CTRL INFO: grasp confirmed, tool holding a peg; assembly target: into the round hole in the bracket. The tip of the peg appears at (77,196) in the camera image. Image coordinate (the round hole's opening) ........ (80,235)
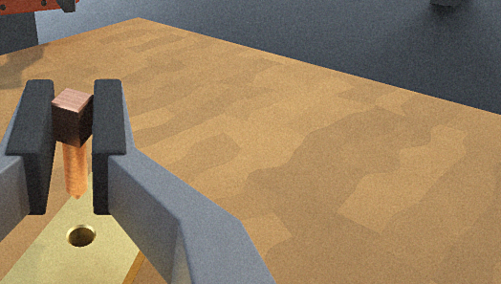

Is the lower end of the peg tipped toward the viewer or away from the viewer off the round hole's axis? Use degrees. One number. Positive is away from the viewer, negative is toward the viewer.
7
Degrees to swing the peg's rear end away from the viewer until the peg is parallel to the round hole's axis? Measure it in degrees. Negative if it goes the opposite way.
7
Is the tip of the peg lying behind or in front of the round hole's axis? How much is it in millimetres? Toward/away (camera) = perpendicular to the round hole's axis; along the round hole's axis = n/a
0.5 mm in front
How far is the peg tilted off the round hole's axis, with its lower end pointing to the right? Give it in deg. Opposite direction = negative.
-3
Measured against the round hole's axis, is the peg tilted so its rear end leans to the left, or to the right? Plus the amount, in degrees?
3 degrees right
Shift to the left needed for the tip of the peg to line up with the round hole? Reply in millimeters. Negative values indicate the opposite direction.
0.2
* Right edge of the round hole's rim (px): (93,233)
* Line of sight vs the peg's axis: 44 degrees
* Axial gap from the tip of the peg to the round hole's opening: 17.0 mm
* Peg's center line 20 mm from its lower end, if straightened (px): (71,145)
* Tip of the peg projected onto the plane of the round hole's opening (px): (81,236)
